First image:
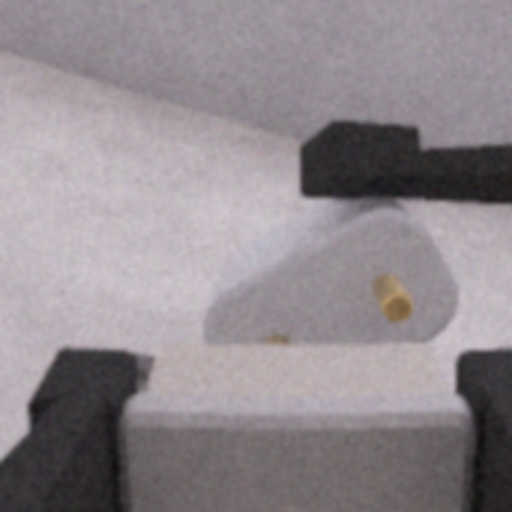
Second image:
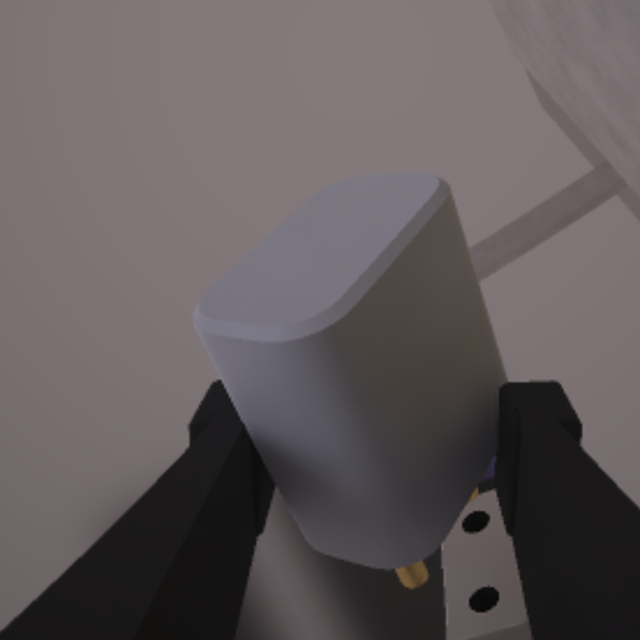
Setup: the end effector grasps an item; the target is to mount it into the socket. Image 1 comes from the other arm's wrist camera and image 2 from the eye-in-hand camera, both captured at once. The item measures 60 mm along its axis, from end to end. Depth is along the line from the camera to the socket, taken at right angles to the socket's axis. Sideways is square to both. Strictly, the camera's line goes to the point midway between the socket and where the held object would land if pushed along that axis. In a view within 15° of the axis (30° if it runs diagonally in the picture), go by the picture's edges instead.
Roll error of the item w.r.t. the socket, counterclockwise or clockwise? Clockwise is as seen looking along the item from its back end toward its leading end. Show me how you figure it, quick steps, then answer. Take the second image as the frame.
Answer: Across its leading end, its midline runs from [431, 534] to [453, 538]
Matched to the socket, that would run from [429, 538] to [454, 533]
So it's rolled about 29° clockwise
Answer: Clockwise
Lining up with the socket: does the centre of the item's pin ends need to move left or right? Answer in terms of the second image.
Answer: Right
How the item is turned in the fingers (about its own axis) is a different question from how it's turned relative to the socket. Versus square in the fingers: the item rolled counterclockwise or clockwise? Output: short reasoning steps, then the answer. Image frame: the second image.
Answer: Across its leading end, its midline runs from [431, 534] to [453, 538]
Square in the fingers, that would run from [429, 538] to [454, 533]
So it's rolled about 30° clockwise
Answer: Clockwise
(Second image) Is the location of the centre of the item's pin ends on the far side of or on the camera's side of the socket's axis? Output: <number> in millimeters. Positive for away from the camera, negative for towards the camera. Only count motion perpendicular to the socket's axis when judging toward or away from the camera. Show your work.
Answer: The second image: leading end at [442, 536], socket at [479, 559]
The first image: leading end at [338, 342], socket at [296, 397]
Let g be the gap along the axis, d the offset away from the second image's camera, and s the offset to the right in the second image
s ≈ -3.0 mm
In the second image it looks 6.8 mm out along the axis: 0.65 g + 0.76 d + 0.01 s = 6.8
In the first image it looks 5.8 mm across the axis (right is positive): -0.93 d - 0.37 s = 5.8
Solving: g = 16.4 mm, d = -5.0 mm
Answer: -5.0
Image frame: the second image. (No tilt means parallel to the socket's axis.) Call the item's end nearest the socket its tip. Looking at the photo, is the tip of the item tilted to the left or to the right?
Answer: To the left.
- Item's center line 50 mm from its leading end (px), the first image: [321, 278]
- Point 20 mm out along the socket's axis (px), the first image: [296, 337]
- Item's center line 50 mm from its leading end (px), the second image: [347, 300]
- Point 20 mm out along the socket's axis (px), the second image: [436, 497]
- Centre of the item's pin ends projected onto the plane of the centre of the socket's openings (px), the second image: [477, 584]
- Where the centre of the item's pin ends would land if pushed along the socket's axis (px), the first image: [343, 390]
